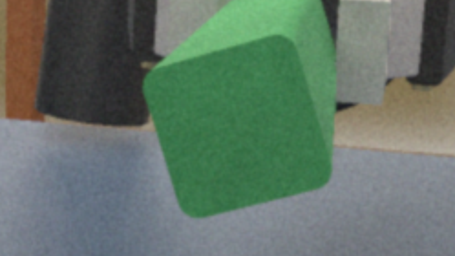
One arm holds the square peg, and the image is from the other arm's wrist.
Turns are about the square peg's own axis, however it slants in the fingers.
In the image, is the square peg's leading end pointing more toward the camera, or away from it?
Toward
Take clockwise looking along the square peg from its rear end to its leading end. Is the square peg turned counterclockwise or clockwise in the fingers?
Clockwise
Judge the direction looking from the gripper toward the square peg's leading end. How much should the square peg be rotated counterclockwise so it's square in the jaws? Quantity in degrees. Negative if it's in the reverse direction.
+21
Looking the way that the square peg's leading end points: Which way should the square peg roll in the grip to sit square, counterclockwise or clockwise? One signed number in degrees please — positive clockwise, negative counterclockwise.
-21
